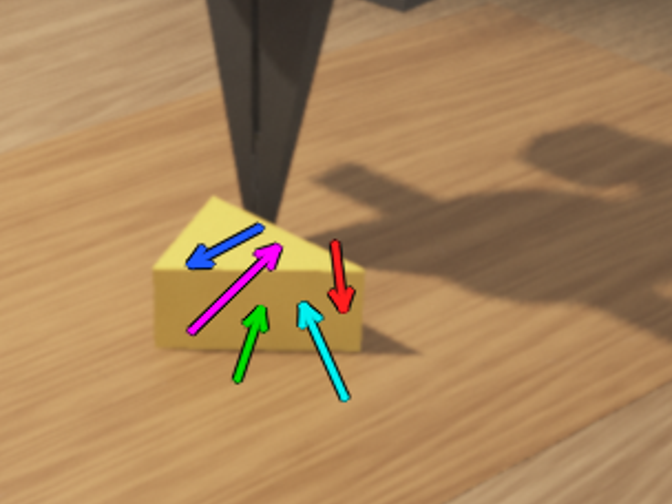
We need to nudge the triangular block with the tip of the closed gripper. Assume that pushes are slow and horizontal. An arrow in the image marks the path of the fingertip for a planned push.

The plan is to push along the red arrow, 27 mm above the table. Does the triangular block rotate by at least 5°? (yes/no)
yes
